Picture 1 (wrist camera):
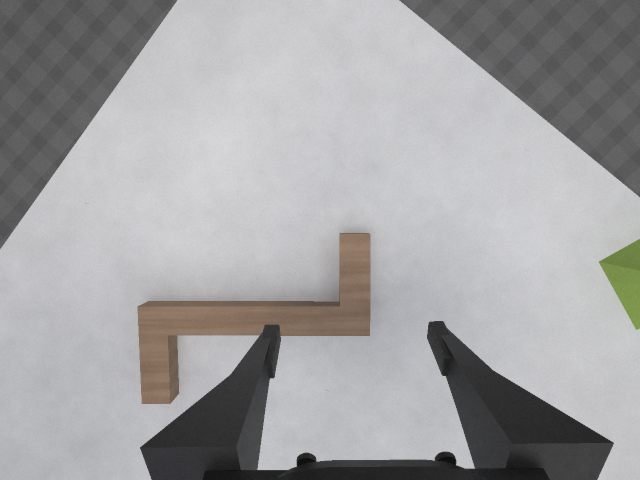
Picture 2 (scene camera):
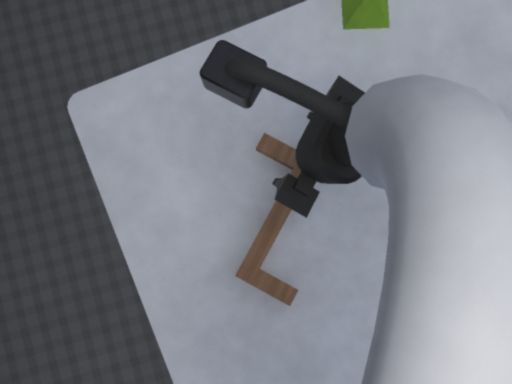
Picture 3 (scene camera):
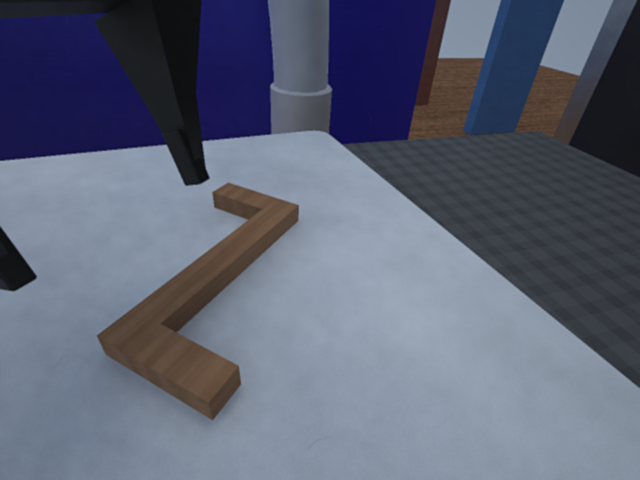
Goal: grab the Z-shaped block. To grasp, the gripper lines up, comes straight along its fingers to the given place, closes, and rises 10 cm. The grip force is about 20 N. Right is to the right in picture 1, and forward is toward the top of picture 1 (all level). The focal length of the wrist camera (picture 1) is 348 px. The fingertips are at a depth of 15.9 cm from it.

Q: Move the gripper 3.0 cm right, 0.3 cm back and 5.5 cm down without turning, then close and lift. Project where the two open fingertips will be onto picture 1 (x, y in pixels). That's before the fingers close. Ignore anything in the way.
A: (341, 307) and (451, 305)

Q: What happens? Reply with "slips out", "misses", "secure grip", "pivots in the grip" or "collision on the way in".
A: misses

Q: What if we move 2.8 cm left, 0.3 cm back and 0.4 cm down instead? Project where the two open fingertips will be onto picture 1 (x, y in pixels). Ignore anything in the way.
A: (221, 334) and (364, 331)

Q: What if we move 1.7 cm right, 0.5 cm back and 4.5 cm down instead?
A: (319, 314) and (434, 312)

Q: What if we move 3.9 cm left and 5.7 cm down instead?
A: (231, 301) and (338, 299)

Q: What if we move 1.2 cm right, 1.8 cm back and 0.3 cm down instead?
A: (307, 367) and (451, 364)
